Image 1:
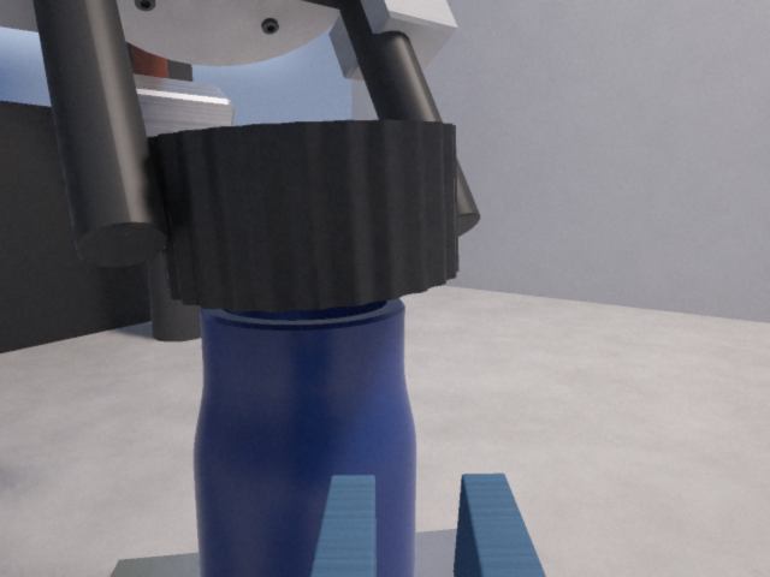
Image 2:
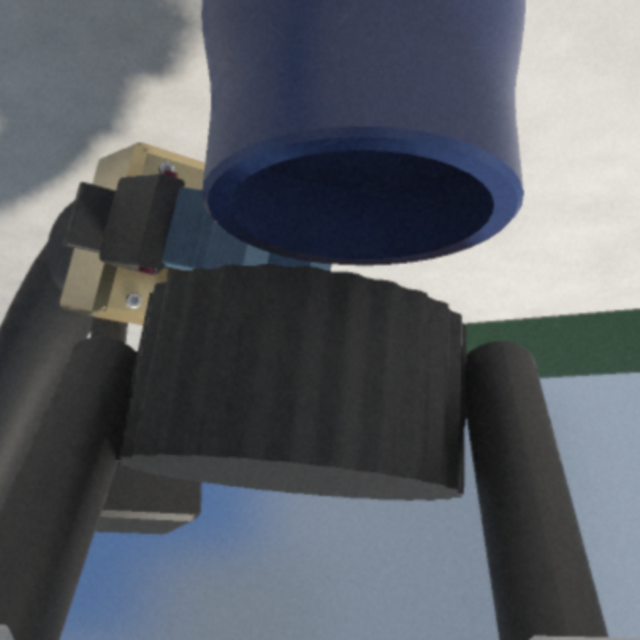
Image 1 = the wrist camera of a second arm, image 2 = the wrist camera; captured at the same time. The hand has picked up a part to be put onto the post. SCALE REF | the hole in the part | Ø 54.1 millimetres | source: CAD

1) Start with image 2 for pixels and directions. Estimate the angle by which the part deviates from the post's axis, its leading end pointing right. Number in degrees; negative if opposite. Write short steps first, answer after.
Leading end at [307, 320]
20 mm back along its center line: [295, 427]
If it were straight, that would be at [303, 428]
The difference has a component of 7.8 px left
At about 5.58 px/mm, that's 7.8 / 5.58 = 1.4 mm
Its back end leans asin(1.4 / 20) = 4° that way, so its leading end points right
Final answer: +4

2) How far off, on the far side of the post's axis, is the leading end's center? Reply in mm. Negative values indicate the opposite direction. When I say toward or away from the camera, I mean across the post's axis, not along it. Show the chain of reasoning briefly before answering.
Image 2: leading end at [307, 320], post at [361, 213]
Image 1: leading end at [317, 275], post at [305, 301]
Let g be the gap along the axis, d the offset away from image 2's camera, and s the offset to the right in image 2
s ≈ -9.2 mm
In image 2 it looks 20.5 mm out along the axis: 0.91 g + 0.41 d + 0.02 s = 20.5
In image 1 it looks 5.5 mm out along the axis: 0.98 g - 0.18 d + 0.09 s = 5.5
Solving: g = 11.2 mm, d = 25.7 mm
Final answer: +25.7

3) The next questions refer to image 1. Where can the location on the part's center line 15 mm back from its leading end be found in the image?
[312, 204]

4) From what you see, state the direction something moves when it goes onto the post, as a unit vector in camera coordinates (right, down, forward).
[-0.01, 0.98, 0.18]

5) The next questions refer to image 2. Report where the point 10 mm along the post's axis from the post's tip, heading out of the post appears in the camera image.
[361, 269]

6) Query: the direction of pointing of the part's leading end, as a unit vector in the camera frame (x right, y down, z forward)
[0.09, -0.90, 0.44]

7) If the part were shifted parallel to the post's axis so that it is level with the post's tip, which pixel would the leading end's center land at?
[309, 264]

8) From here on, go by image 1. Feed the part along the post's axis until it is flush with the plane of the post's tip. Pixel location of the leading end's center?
[318, 325]

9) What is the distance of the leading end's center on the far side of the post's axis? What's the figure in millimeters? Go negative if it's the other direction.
-26.9

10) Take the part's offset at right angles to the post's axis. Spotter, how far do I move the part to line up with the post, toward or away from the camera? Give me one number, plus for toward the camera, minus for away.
-26.9 mm
